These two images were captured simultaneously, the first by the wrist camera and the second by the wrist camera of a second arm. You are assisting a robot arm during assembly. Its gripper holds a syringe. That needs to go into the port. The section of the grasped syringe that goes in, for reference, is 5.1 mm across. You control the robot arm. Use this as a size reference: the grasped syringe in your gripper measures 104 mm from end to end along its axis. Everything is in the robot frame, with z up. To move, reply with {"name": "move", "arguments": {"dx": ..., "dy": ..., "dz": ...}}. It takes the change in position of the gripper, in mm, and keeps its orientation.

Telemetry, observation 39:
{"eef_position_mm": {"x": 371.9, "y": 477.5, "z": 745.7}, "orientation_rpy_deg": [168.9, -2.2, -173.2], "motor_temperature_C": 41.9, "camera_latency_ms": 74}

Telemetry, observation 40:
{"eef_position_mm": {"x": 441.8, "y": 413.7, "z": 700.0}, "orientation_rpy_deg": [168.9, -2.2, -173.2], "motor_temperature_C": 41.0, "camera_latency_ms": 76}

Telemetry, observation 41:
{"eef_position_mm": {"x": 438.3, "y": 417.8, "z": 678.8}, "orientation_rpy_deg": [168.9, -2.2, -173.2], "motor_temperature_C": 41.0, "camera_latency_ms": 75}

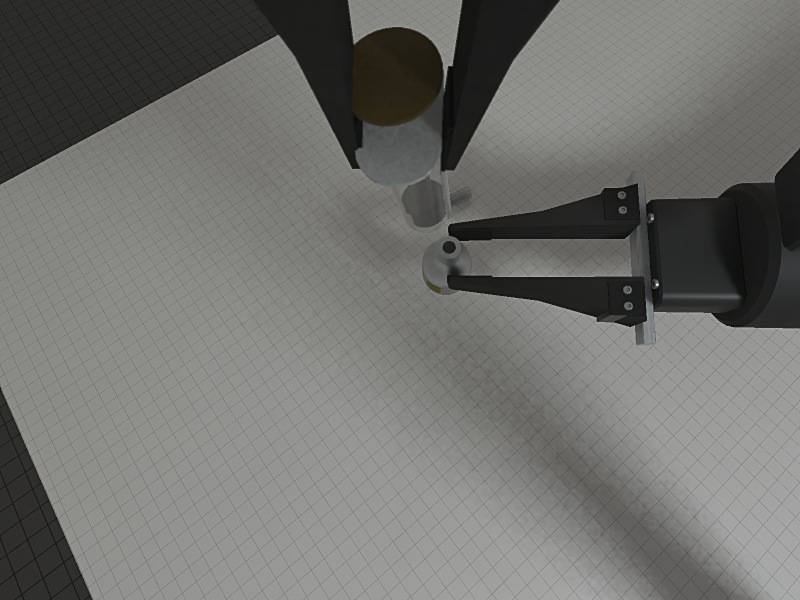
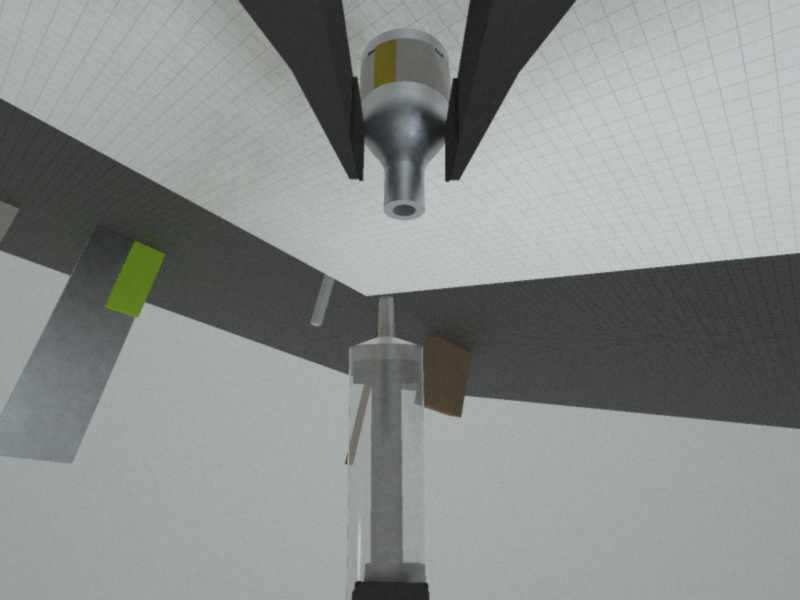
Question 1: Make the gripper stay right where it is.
{"name": "move", "arguments": {"dx": 0.0, "dy": 0.0, "dz": 0.0}}
